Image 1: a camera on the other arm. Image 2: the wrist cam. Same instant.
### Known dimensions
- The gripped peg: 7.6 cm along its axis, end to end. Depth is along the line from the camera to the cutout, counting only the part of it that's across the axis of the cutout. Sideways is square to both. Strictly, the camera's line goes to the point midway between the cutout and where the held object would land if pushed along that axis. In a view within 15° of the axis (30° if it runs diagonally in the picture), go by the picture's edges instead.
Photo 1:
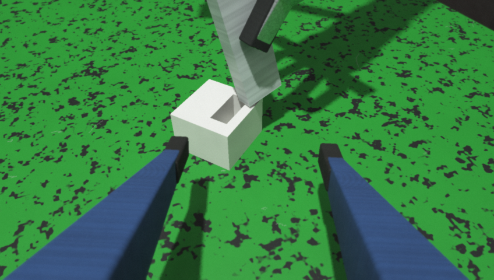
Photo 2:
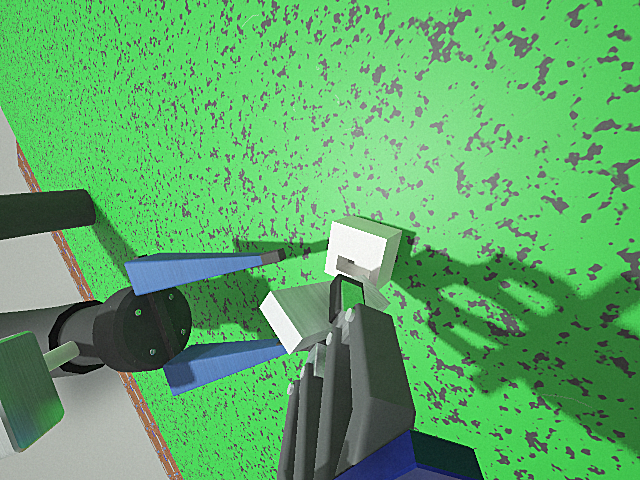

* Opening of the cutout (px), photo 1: (230, 108)
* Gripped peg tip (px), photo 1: (260, 92)
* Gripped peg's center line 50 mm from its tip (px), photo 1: (237, 9)
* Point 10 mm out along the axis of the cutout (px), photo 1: (229, 93)
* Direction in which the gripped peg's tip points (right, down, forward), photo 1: [0.24, 0.71, 0.66]
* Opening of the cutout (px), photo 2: (352, 268)
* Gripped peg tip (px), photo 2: (372, 294)
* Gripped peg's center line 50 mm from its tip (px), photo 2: (321, 309)
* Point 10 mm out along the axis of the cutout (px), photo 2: (344, 273)
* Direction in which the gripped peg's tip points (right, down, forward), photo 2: [0.62, 0.01, 0.78]
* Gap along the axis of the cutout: 2.9 mm
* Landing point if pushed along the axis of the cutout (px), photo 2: (374, 292)
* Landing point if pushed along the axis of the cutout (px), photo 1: (260, 96)
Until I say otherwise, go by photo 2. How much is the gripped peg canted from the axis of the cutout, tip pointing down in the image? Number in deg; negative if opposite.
12
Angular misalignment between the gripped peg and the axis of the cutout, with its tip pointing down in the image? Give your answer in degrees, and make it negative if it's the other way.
12
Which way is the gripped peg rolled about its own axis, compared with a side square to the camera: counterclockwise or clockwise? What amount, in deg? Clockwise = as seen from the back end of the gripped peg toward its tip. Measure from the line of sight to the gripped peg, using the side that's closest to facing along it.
Counterclockwise, 28°
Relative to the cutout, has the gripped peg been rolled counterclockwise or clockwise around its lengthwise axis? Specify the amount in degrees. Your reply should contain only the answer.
Clockwise, 22°
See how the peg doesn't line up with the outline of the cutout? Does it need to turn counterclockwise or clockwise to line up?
counterclockwise
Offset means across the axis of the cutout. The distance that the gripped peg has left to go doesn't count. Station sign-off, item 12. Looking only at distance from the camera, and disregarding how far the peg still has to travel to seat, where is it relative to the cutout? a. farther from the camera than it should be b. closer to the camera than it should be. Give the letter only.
b
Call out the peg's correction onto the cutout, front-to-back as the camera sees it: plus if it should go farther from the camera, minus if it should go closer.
+2.6 mm
